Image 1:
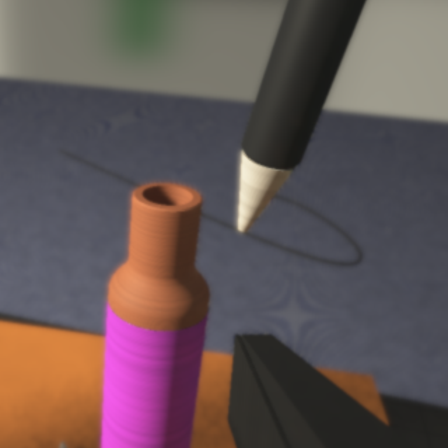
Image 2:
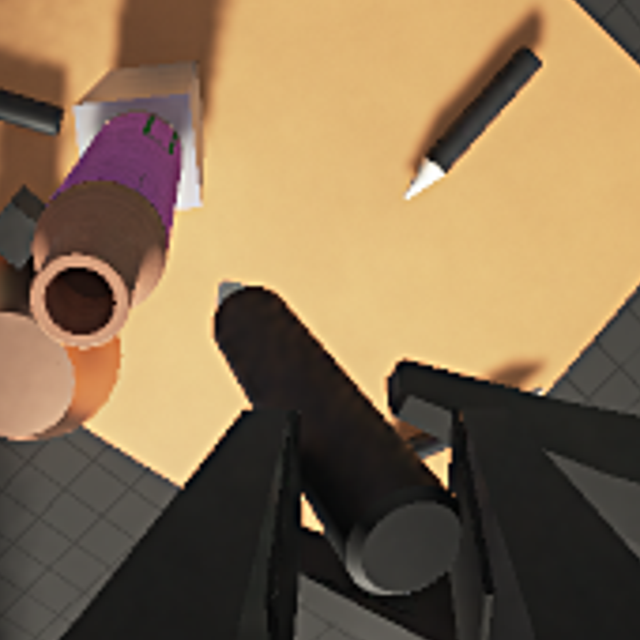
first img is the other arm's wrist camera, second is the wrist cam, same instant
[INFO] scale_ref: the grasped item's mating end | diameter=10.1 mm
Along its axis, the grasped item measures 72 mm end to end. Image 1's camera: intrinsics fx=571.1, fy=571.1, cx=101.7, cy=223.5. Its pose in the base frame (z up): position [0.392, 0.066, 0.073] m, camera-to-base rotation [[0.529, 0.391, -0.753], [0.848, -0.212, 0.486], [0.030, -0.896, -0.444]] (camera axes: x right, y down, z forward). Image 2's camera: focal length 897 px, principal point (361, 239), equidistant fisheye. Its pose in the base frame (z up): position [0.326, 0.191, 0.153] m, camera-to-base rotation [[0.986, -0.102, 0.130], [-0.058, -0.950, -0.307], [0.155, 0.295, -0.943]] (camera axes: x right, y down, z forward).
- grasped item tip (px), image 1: (242, 229)
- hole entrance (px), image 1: (167, 195)
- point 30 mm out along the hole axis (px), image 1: (179, 60)
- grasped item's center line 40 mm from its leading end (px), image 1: (317, 24)
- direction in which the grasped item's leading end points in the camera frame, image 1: [-0.15, 0.80, 0.58]
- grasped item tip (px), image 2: (225, 286)
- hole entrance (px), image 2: (79, 301)
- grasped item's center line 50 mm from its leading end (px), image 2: (327, 431)
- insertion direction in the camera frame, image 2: [-0.16, -0.30, 0.94]
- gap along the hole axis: 1 mm
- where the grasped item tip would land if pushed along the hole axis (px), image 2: (225, 282)
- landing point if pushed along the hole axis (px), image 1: (241, 235)
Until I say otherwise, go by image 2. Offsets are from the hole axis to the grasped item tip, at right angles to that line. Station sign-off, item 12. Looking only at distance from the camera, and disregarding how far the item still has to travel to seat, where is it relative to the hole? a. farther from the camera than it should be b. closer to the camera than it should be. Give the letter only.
b
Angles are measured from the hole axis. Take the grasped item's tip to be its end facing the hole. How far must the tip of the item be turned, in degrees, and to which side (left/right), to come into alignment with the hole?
11 degrees, right
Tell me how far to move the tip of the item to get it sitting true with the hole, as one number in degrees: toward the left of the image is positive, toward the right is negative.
-11°
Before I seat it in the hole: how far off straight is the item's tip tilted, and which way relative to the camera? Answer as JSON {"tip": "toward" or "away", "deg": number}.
{"tip": "away", "deg": 4}
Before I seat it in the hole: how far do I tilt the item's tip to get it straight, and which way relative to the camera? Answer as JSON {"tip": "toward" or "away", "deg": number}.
{"tip": "toward", "deg": 4}
